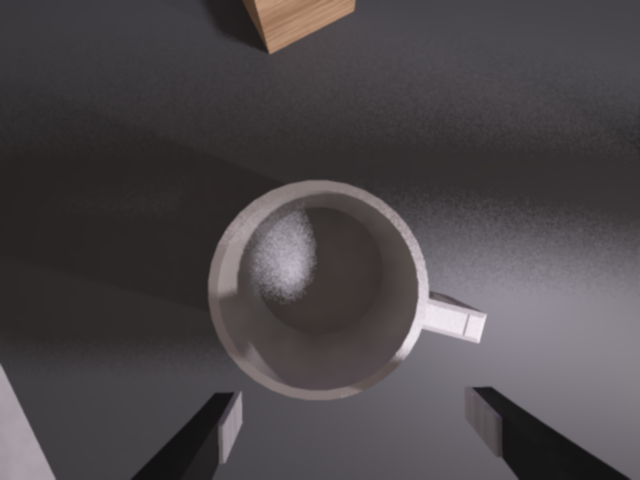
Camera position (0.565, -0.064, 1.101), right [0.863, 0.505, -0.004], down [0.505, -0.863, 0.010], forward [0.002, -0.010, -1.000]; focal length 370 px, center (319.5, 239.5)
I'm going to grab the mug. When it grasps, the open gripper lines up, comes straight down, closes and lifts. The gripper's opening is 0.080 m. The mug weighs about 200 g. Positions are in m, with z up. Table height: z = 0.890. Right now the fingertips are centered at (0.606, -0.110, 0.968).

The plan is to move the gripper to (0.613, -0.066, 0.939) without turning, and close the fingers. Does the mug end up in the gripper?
Yes.
